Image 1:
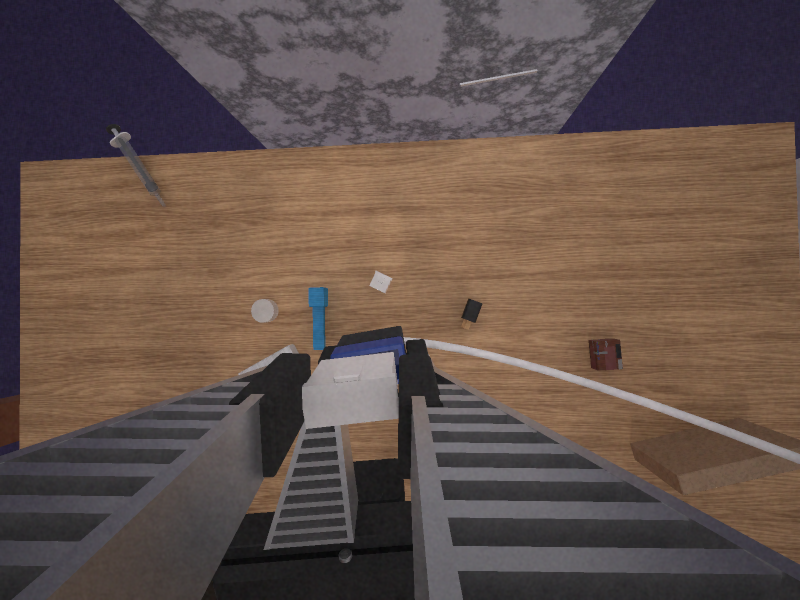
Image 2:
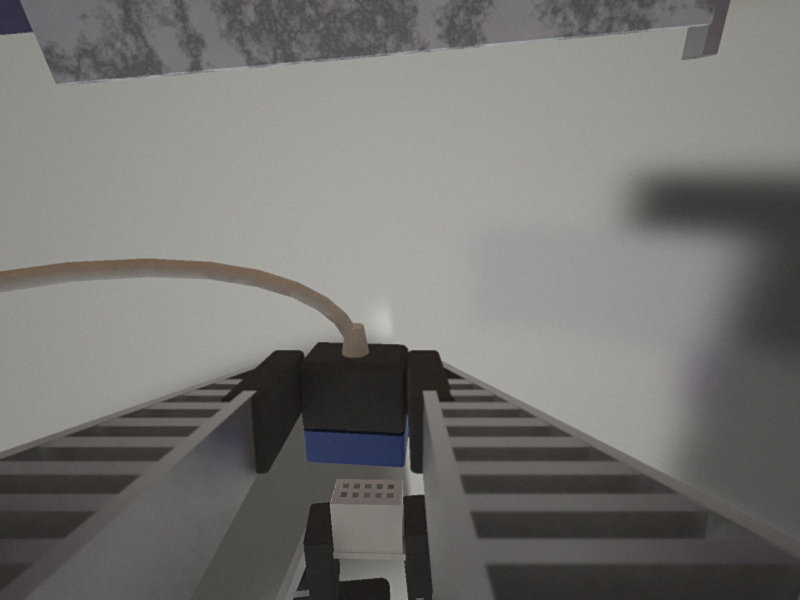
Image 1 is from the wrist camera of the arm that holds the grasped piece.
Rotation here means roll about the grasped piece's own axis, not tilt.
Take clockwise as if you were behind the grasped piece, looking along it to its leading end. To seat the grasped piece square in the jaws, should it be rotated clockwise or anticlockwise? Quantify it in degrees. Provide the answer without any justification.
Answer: clockwise, 8°
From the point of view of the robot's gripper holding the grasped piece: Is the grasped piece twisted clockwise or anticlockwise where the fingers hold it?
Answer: anticlockwise
